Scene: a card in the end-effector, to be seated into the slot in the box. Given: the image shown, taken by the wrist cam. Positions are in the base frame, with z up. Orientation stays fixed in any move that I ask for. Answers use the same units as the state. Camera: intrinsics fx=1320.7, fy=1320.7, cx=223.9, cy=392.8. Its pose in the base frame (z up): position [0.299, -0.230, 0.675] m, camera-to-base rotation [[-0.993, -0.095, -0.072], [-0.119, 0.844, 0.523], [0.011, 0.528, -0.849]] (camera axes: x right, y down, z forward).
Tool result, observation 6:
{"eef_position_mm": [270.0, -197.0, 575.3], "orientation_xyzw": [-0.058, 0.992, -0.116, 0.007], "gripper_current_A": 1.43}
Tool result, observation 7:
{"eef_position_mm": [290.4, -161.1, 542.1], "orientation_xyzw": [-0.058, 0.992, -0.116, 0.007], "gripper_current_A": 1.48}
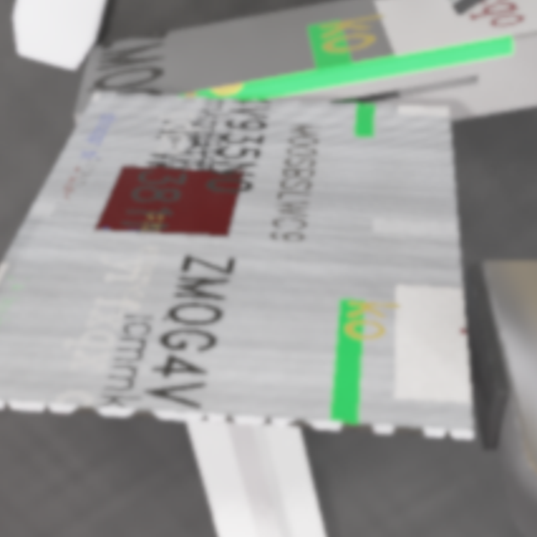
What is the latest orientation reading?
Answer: [-0.058, 0.992, -0.116, 0.007]
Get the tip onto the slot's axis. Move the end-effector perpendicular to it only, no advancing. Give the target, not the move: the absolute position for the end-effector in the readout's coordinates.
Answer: [284.6, -158.8, 542.1]
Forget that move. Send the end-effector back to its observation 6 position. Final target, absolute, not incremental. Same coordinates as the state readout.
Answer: [270.0, -197.0, 575.3]
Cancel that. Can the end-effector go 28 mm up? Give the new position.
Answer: [290.4, -161.1, 570.1]
